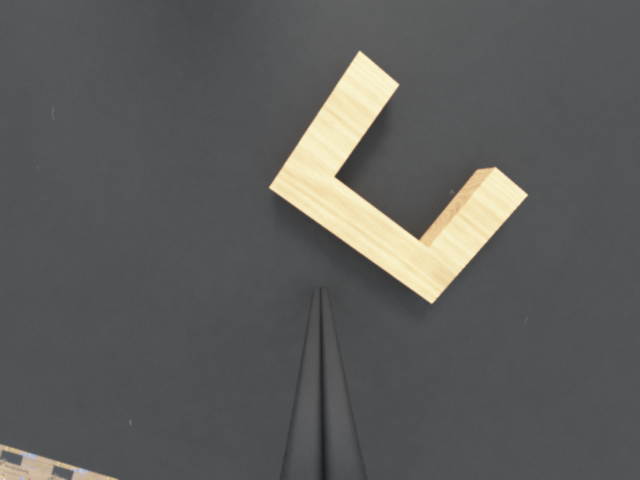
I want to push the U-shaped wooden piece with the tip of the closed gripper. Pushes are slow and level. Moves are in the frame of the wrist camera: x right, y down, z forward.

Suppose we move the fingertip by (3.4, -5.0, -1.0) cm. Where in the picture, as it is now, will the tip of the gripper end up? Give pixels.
(387, 200)

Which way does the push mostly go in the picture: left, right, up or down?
up

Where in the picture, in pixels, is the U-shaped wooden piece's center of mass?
(386, 202)

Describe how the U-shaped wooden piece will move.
It slides along with almost no turn.

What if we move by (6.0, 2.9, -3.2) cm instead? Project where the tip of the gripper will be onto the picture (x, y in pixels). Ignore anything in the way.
(464, 382)

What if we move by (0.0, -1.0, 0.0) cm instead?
(320, 277)

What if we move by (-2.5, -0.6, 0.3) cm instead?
(276, 282)
